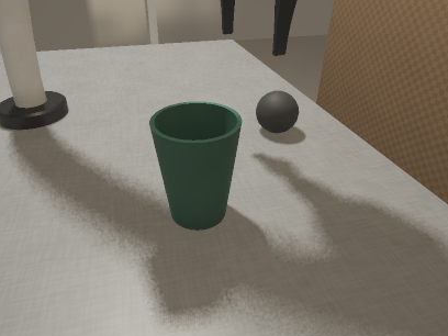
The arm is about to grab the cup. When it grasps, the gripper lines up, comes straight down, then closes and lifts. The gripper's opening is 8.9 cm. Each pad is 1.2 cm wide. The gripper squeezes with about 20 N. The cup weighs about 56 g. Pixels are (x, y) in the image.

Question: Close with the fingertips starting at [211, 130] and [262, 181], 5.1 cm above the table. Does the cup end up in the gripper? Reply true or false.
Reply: false
